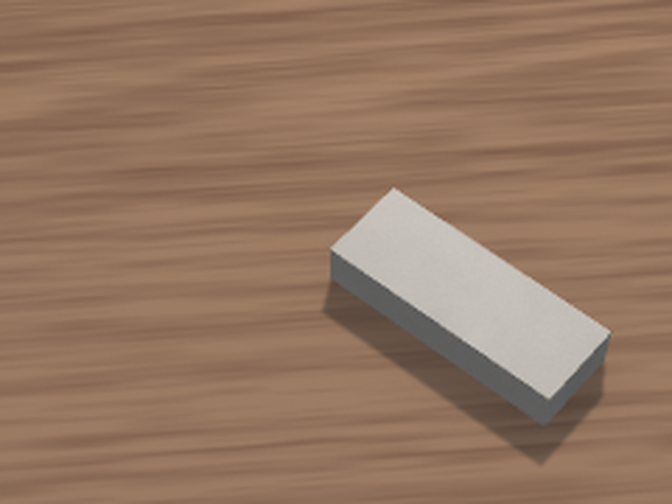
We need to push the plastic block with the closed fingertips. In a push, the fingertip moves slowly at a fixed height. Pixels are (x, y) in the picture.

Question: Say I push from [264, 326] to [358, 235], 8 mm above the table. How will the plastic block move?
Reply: It slides, and turns clockwise by about 25° (seen from above).
